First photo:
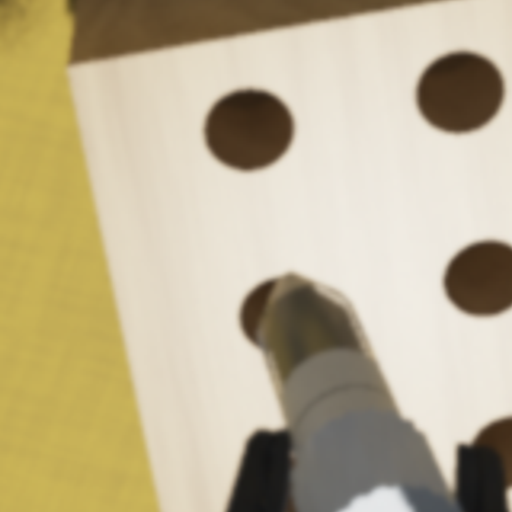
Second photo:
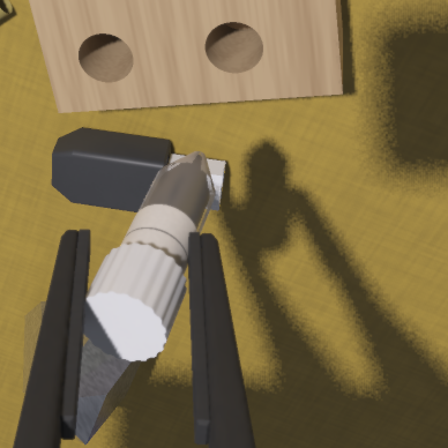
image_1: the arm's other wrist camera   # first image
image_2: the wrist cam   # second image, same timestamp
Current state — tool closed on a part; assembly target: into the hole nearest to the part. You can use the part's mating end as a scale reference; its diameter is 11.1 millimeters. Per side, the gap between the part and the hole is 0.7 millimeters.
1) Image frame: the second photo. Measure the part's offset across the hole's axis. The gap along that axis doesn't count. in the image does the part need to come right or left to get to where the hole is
right

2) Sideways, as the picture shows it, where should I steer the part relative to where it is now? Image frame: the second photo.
Further right

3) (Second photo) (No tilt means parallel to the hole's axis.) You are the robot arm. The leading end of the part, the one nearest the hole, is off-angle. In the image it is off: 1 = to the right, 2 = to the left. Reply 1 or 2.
1

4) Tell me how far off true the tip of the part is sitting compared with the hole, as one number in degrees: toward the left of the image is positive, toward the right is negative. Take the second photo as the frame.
-8°

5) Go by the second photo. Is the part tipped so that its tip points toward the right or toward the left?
Its tip points toward the right.

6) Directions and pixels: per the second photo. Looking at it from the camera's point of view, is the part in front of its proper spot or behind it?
behind
